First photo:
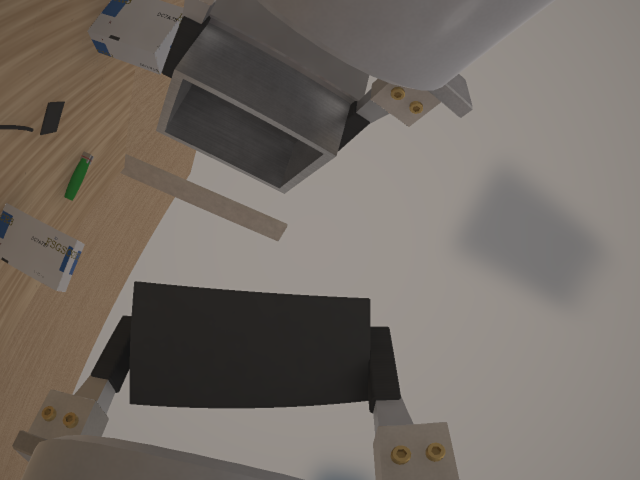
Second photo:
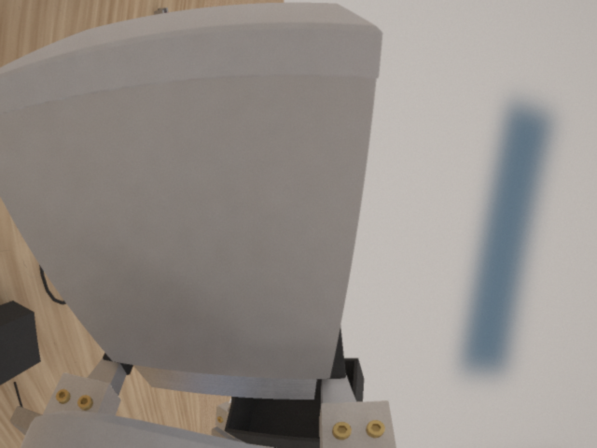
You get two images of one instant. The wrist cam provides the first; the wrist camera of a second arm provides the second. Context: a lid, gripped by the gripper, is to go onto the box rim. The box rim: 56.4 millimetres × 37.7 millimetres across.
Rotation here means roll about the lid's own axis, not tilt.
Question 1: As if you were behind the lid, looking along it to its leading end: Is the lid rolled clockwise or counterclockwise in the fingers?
Clockwise
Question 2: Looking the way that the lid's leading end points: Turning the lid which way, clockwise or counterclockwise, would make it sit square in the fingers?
Counterclockwise
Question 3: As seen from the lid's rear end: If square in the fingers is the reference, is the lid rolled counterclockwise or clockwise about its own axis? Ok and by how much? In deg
Clockwise, 23.6°
